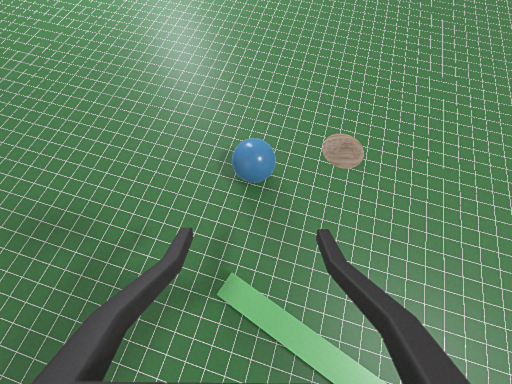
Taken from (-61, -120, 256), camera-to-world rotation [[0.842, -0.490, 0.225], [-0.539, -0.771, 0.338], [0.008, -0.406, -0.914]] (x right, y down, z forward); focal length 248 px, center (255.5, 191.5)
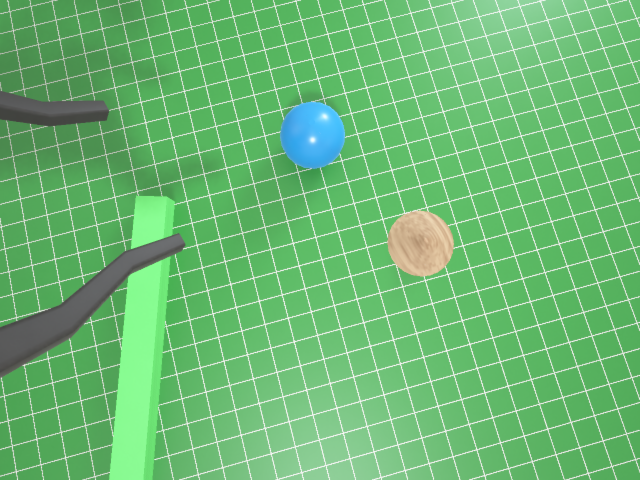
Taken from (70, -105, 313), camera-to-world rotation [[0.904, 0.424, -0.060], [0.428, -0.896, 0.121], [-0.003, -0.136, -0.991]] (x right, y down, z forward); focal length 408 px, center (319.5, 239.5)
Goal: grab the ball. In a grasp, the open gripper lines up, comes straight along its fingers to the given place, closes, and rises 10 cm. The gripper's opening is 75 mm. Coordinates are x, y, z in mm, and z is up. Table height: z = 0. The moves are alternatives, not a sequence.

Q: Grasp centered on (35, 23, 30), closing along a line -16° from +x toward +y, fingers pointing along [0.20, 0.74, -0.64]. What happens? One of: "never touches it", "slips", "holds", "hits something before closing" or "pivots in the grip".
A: slips

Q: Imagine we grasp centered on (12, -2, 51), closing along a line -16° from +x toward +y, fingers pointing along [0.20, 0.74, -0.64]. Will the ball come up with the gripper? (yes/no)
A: no

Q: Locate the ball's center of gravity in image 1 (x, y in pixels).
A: (253, 160)
